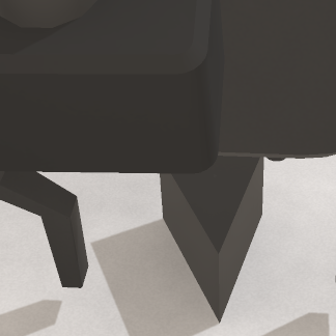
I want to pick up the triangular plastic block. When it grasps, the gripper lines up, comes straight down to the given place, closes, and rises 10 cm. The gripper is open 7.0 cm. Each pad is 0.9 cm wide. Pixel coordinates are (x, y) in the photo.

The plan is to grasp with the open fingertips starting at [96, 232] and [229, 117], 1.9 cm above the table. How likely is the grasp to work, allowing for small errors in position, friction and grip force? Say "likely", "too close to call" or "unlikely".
too close to call
